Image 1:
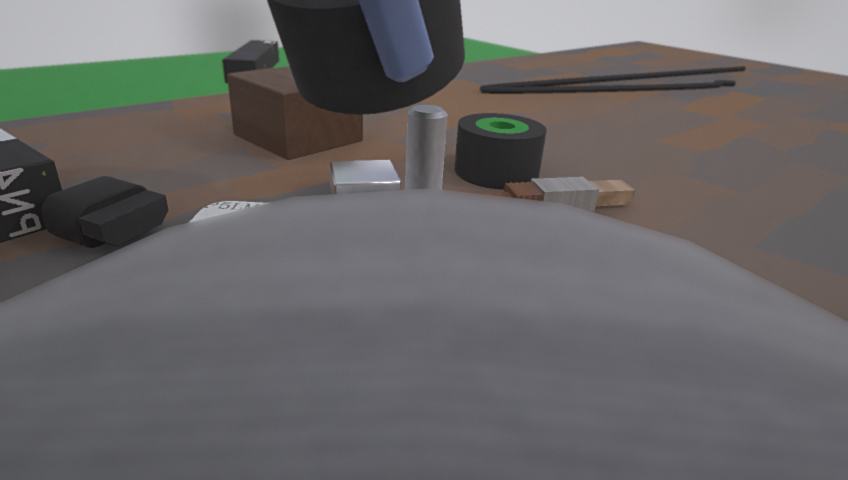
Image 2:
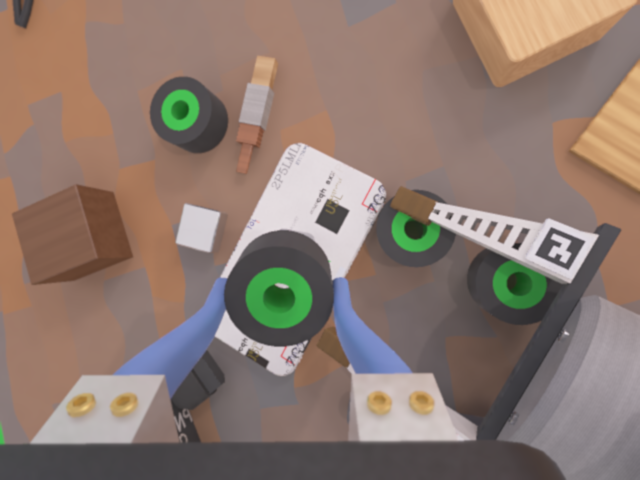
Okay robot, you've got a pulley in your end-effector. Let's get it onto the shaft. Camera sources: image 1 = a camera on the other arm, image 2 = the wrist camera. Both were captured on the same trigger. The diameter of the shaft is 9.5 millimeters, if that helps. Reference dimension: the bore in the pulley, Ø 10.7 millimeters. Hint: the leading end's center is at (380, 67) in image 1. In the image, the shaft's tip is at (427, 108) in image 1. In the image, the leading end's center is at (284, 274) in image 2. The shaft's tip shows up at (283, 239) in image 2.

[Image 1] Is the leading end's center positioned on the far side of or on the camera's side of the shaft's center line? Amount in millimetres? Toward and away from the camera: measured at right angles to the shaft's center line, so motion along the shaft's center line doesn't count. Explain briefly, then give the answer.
Image 1: leading end at (380, 67), shaft at (427, 108)
Image 2: leading end at (284, 274), shaft at (283, 239)
Let g be the gap along the axis, d the offset away from image 1's camera, and s the offset to the right in image 1
s ≈ -10.9 mm
In image 1 it looks 7.9 mm out along the axis: 0.97 g + 0.26 d + 0.01 s = 7.9
In image 2 it looks -1.6 mm out along the axis: 0.29 g + 0.9 d - 0.33 s = -1.6
Solving: g = 10.7 mm, d = -9.2 mm
Answer: Camera's side, 9.2 mm

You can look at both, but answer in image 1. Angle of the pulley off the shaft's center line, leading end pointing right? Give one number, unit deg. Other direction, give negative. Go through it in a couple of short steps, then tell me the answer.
Leading end at (380, 67)
10 mm back along its center line: (370, 21)
If it were straight, that would be at (381, 16)
The difference has a component of 9.6 px left
At about 5.0 px/mm, that's 9.6 / 5.0 = 1.9 mm
Its rear end leans asin(1.9 / 10) = 11° that way, so its leading end points right
Answer: +11

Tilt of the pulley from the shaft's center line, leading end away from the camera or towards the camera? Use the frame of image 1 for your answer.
Away
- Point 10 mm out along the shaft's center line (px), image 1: (430, 65)
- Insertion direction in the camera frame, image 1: [-0.05, 0.88, 0.48]
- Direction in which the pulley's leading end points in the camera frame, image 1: [0.14, 0.68, 0.72]
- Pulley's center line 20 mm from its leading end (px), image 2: (279, 297)
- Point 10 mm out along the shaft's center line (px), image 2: (275, 238)
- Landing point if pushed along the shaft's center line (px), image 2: (291, 273)
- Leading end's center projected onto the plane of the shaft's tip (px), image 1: (379, 117)
